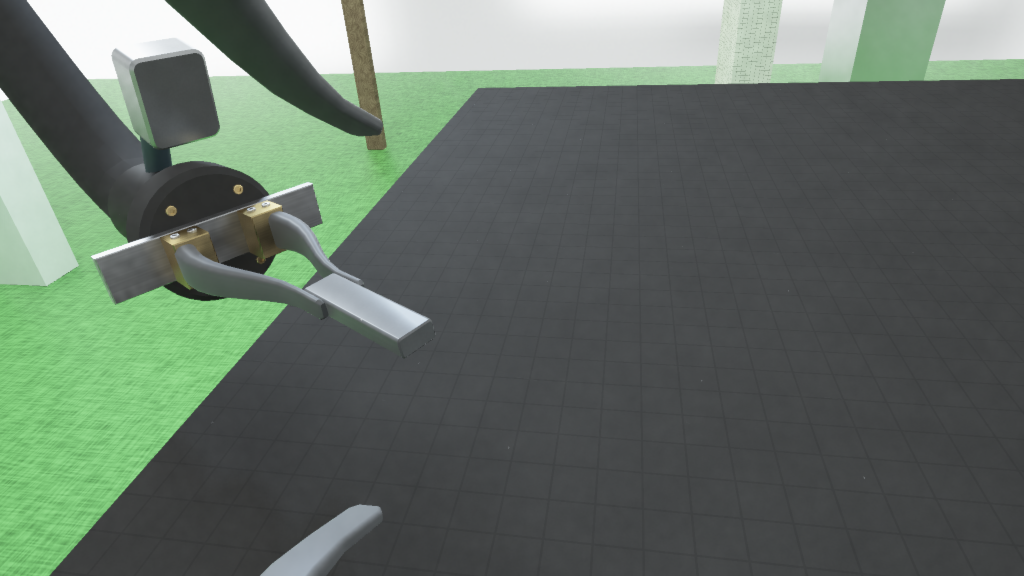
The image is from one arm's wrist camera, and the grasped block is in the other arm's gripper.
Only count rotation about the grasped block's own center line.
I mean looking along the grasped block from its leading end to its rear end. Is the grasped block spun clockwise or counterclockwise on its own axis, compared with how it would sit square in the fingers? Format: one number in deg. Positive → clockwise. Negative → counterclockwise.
-5
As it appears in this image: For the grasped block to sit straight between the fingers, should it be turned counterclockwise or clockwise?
clockwise
